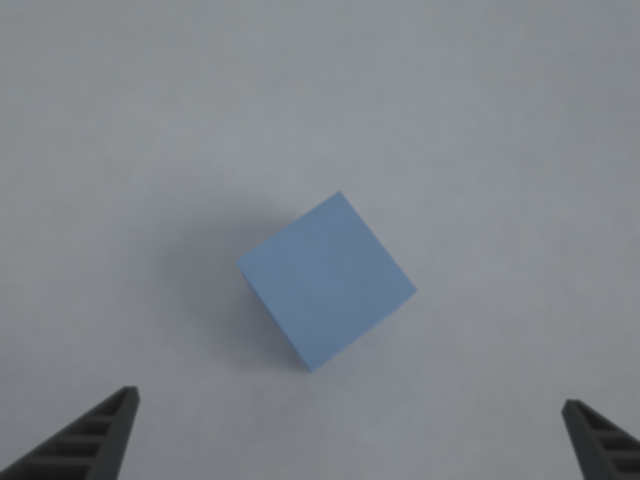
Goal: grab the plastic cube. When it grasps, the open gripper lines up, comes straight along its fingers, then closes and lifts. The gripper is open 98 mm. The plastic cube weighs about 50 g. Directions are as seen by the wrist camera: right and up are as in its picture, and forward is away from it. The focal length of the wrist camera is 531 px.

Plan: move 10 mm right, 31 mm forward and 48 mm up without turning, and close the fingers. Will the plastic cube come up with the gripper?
No.

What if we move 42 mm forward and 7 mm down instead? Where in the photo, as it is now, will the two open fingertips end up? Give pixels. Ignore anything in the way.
[185, 375] and [501, 384]

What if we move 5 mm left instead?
[118, 393] and [543, 405]

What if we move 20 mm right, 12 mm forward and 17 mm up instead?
[233, 311] and [618, 323]

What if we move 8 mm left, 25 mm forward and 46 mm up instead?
[141, 201] and [495, 213]

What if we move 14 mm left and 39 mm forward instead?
[137, 355] and [459, 365]

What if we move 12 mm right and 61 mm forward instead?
[234, 342] and [518, 351]
